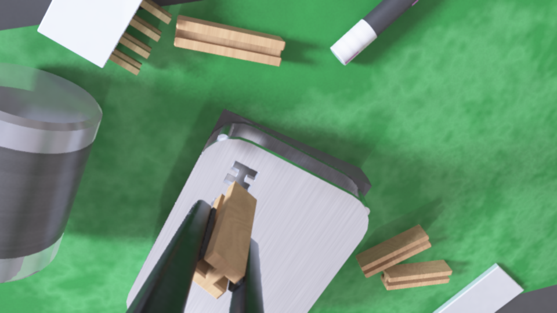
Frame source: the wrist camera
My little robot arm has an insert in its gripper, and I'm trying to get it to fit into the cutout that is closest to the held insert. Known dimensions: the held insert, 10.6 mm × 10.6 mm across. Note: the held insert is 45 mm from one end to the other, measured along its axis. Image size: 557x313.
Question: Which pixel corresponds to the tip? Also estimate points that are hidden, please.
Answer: (236, 199)
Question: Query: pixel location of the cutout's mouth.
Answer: (241, 177)
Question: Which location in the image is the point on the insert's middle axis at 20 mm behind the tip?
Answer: (228, 227)
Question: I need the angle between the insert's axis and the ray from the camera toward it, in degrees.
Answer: 26.9
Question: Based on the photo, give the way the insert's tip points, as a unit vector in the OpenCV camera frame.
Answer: [0.02, -0.34, 0.94]
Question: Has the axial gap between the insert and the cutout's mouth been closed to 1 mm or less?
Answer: no
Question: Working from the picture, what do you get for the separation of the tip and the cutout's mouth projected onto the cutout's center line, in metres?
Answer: 0.0302
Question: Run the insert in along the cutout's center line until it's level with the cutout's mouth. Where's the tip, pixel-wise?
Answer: (243, 165)
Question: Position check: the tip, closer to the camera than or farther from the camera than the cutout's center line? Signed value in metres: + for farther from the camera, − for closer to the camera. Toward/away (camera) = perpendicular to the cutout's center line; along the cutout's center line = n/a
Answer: -0.0057
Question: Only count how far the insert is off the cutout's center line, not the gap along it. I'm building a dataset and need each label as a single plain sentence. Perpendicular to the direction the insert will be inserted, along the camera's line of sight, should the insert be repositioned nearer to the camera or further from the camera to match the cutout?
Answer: It should be repositioned further from the camera.
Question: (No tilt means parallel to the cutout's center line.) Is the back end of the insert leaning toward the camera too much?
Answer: Yes
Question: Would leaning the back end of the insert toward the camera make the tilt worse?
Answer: Yes
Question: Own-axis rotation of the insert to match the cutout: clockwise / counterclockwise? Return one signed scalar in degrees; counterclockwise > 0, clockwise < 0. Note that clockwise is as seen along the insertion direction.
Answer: +15.3
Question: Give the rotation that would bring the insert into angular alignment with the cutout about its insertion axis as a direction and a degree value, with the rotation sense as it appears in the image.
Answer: anticlockwise 15.3 deg
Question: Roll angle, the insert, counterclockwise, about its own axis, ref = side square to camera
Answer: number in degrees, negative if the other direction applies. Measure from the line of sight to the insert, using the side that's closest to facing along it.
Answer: -28.3
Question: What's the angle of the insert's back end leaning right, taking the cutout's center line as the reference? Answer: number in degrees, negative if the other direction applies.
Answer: -1.3
